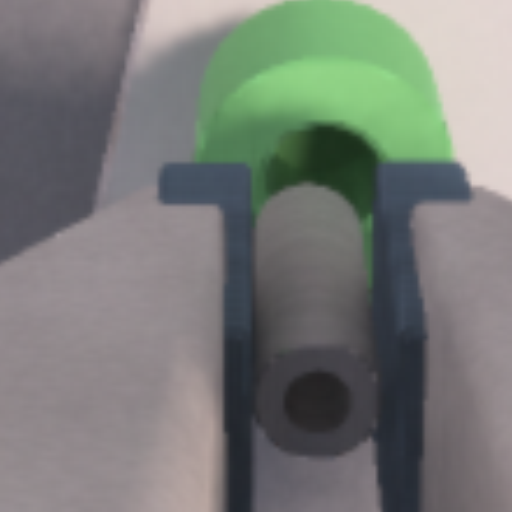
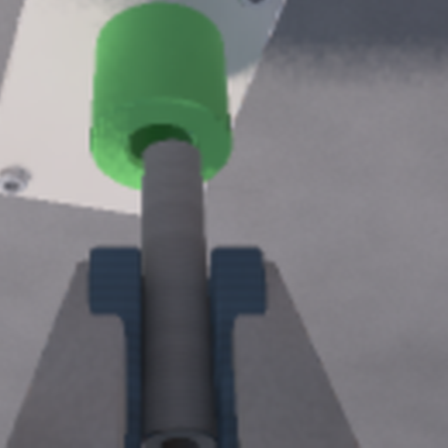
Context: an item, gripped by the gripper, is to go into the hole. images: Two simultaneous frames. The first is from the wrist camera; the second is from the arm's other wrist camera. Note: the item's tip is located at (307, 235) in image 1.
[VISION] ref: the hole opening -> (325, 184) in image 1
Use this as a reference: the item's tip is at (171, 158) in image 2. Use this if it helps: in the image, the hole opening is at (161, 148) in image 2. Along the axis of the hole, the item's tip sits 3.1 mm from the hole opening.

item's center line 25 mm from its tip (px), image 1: (316, 375)
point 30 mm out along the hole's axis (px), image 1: (341, 372)
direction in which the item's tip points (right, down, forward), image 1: [0.00, -0.34, 0.94]
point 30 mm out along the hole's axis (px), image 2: (165, 425)
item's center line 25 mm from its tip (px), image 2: (178, 397)
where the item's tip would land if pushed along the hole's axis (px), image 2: (171, 135)
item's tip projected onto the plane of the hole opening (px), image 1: (306, 218)
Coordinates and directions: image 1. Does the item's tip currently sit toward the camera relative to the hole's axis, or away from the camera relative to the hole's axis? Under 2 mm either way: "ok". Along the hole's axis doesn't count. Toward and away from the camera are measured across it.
away
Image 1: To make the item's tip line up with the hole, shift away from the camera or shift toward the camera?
toward
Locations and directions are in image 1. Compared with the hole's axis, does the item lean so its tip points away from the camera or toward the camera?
away
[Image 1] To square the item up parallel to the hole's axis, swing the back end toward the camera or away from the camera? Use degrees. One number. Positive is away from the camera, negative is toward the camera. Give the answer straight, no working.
4
